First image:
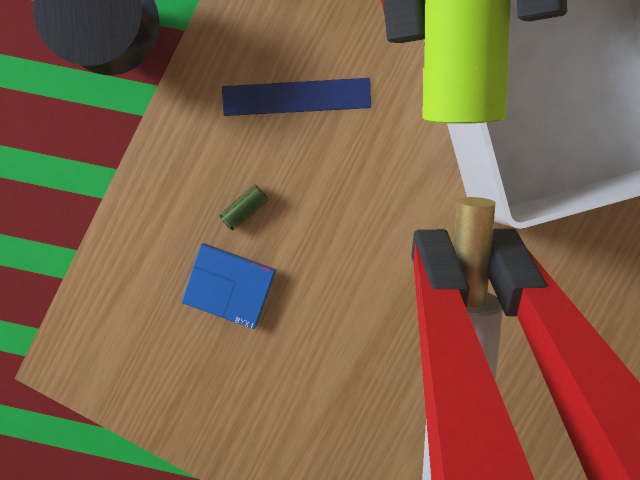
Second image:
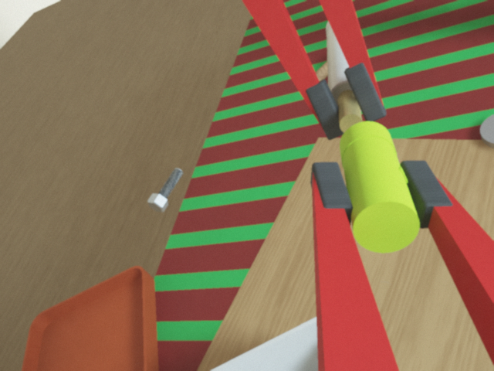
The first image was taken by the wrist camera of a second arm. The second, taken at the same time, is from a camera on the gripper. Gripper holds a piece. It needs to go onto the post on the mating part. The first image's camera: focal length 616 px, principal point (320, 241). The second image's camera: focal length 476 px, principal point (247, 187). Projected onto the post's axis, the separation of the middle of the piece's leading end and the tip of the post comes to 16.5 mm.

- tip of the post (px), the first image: (476, 201)
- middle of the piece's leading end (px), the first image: (463, 118)
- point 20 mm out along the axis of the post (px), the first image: (484, 99)
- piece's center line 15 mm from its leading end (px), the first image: (466, 36)
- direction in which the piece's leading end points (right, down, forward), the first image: [0.04, 0.95, 0.31]
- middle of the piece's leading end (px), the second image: (365, 144)
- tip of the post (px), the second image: (351, 124)
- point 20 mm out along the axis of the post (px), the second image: (354, 153)
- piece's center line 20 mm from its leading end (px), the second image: (373, 178)
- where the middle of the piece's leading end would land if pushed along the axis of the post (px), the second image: (361, 120)
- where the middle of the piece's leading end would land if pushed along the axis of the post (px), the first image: (457, 201)

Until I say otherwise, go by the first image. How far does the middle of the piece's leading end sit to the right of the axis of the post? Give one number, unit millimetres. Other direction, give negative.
-3.6

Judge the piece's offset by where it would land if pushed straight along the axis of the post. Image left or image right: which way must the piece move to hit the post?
Image right

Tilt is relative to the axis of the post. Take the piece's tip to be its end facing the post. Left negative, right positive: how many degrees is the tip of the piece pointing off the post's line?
2°

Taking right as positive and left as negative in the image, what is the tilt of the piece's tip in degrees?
2°

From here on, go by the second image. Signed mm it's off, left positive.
-3.6 mm

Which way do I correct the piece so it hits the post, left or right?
left
